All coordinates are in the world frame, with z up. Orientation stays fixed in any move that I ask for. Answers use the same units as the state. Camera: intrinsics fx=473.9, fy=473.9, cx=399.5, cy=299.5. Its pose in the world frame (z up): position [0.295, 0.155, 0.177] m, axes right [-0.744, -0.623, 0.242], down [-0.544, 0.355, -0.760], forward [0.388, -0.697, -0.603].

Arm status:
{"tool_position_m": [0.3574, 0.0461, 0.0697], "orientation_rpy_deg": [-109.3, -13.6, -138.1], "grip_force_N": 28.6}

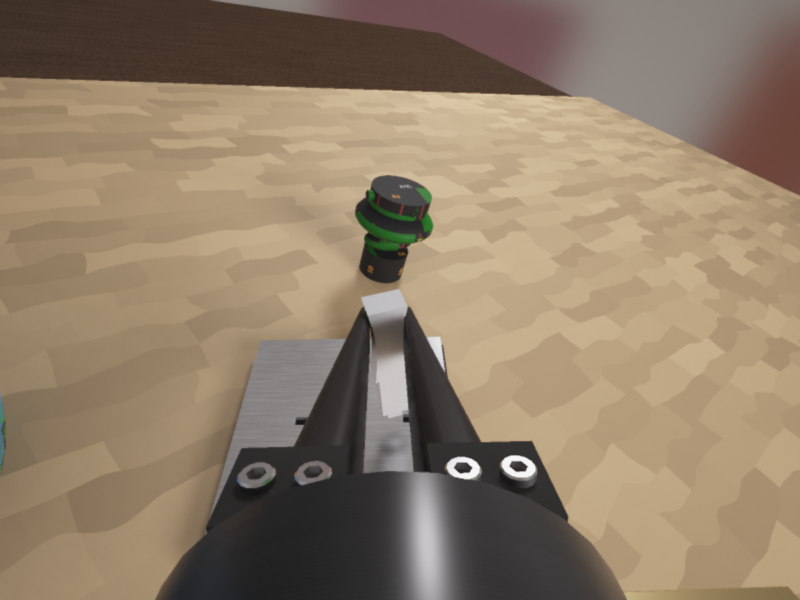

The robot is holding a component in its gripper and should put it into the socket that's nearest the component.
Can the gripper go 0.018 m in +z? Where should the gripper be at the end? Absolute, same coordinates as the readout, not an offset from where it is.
[0.3574, 0.0461, 0.0877]

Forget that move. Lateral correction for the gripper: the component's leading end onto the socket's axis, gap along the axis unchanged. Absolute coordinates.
[0.3546, 0.0395, 0.0713]
